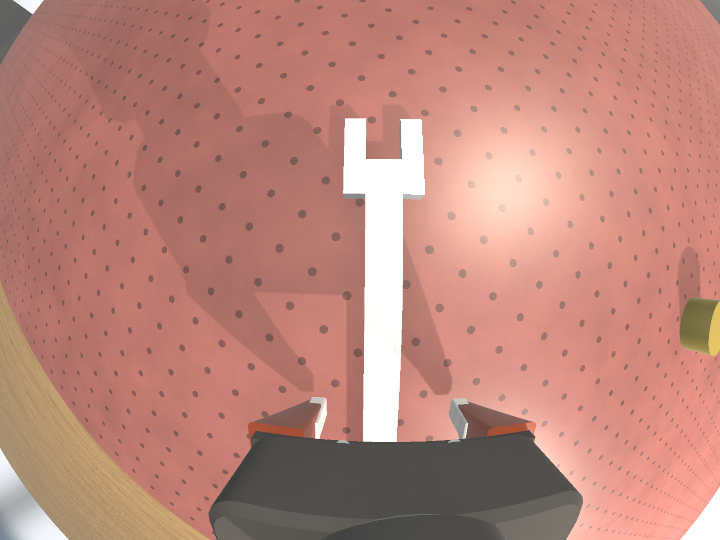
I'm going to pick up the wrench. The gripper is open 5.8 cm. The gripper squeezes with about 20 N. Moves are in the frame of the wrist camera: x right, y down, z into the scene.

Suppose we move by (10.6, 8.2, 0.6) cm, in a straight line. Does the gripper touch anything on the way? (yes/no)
yes

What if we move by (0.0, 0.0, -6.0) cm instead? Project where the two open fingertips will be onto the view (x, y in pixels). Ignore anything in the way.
(306, 492) and (501, 487)

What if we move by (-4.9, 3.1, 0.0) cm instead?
(237, 449) and (346, 463)
